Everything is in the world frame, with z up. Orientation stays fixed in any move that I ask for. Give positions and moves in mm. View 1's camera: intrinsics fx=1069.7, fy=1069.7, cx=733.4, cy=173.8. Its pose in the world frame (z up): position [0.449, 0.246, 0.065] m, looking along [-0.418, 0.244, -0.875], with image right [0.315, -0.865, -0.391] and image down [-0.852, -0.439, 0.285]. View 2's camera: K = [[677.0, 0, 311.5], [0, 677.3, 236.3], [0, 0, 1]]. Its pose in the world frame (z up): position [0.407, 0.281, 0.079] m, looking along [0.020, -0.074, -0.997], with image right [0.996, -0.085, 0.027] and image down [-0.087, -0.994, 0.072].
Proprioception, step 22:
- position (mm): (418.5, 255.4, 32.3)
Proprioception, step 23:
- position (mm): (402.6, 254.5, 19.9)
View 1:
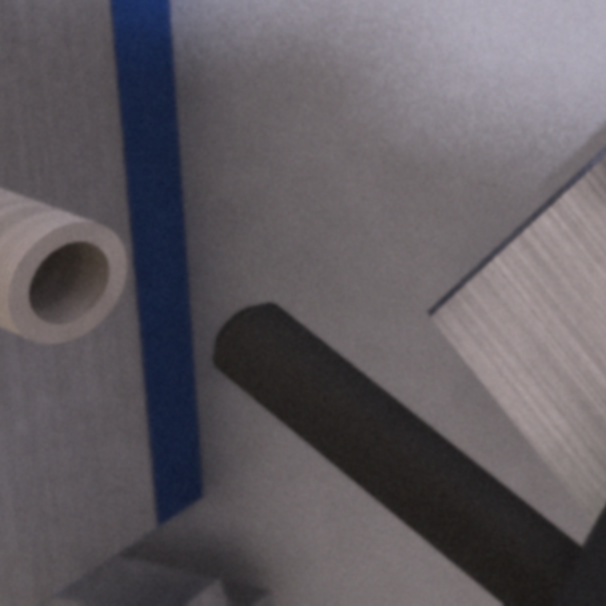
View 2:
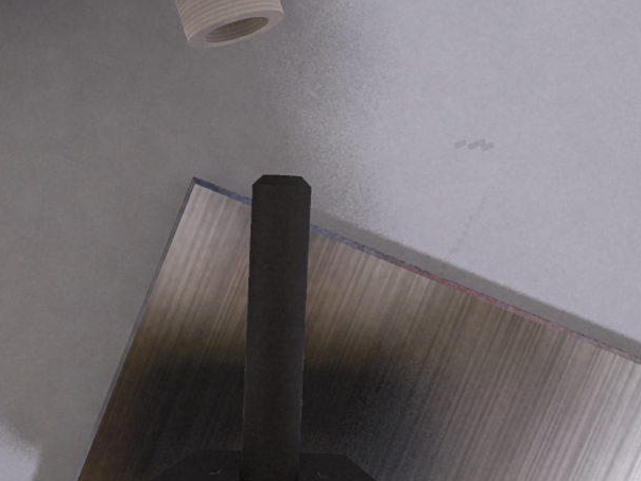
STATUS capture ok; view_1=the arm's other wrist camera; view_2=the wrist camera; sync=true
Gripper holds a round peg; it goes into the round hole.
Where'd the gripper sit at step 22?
(418.5, 255.4, 32.3)

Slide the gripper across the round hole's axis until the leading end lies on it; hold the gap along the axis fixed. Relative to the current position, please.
(0.0, 0.0, 1.6)
